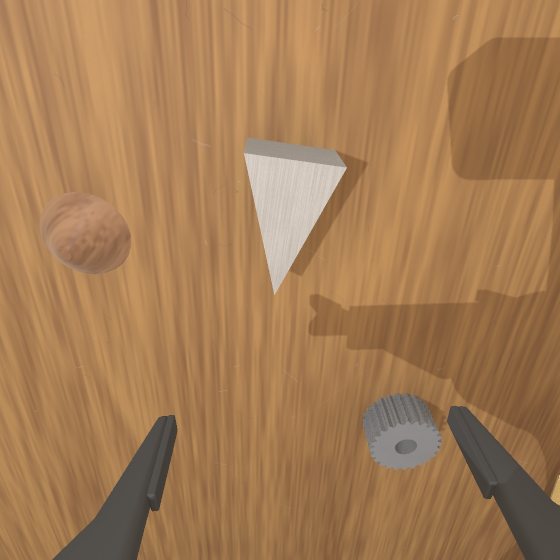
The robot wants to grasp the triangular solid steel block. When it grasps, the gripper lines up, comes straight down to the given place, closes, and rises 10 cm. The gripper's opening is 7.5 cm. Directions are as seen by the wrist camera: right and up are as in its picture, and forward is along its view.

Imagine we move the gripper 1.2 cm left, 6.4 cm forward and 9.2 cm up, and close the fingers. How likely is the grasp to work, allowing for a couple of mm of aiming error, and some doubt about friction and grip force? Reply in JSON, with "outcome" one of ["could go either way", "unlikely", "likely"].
{"outcome": "likely"}

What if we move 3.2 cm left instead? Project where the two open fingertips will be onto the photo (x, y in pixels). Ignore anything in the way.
(60, 422) and (333, 413)

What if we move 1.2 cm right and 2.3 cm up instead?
(220, 339) and (491, 331)
